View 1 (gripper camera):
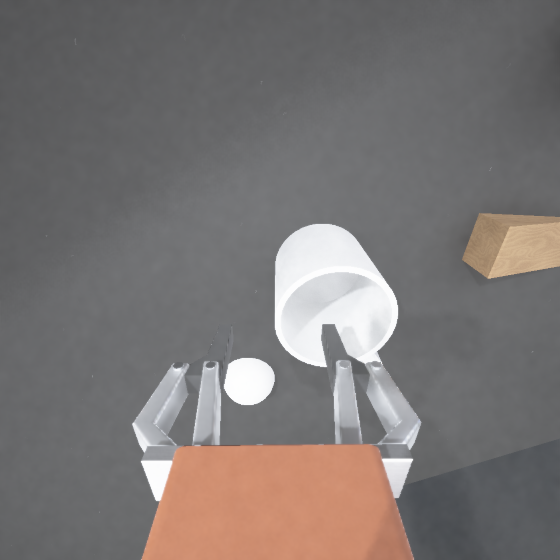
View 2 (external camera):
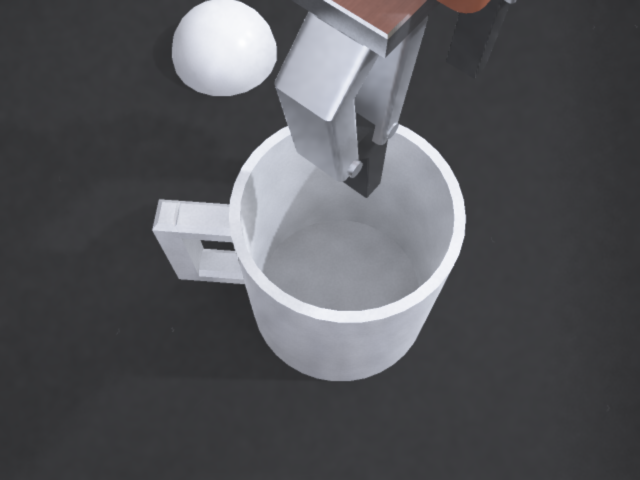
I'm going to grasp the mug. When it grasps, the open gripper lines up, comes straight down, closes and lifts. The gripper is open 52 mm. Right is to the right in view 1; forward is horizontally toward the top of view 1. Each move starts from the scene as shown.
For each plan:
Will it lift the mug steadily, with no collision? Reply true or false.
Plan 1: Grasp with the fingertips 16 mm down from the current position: true
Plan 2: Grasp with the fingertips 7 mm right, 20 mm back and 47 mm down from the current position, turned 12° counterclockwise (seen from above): true
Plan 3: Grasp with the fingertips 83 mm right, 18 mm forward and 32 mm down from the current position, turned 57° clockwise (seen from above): false
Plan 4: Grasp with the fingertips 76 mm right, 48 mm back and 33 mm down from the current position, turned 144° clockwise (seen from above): true
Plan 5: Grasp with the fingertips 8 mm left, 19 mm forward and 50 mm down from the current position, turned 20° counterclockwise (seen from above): false
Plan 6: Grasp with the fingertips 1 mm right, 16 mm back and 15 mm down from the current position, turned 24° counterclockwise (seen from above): true
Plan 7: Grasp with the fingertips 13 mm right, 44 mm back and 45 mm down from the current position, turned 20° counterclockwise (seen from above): false
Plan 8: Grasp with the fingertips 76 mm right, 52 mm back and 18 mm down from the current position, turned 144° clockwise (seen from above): false
